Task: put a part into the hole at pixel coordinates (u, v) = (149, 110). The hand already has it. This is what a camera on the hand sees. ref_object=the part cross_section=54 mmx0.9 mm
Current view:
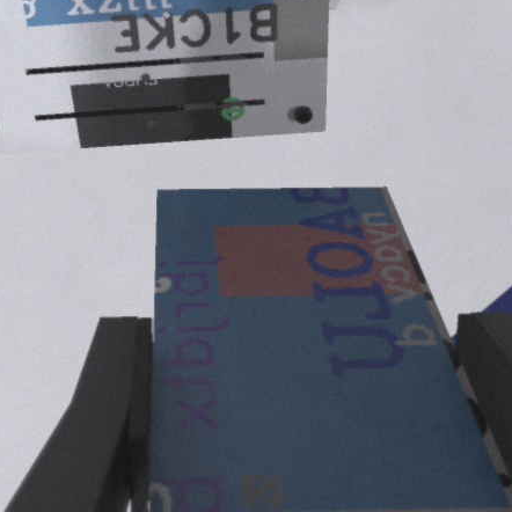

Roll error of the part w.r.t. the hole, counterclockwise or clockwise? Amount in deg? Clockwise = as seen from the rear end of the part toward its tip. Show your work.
Across its tip, its midline runs from [162, 190] to [380, 187]
Matched to the hole, that would run from [163, 196] to [381, 181]
So it's rolled about 4° clockwise
=> 4 degrees clockwise

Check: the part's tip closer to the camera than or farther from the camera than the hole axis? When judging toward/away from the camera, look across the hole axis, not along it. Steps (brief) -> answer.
Tip at [271, 189], hole at [149, 110]
Gap along the axis ≈ 10.6 mm
Pushed straight in, it lands at [266, 163]
Its miss has a component of 62.7 px farther from the camera
Scale that way ≈ 3.46 px/mm
Offset = 62.7 / 3.46 = 18.1 mm
=> farther

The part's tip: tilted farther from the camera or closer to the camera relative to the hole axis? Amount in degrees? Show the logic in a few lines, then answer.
If it were straight, the part would be seen about 38° from end-on
It's seen about 38° from end-on
Its rear end leans 38 - 38 = 0°
=> 0 degrees

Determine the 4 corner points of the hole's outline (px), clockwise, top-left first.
[37, 115], [261, 99], [261, 104], [38, 120]

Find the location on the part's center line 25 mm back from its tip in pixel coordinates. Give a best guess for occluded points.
[286, 262]

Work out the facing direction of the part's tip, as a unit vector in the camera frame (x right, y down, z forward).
[-0.01, -0.50, 0.87]

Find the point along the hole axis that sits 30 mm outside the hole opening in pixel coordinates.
[145, 186]

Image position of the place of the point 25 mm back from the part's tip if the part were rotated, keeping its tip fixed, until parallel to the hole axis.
[286, 262]
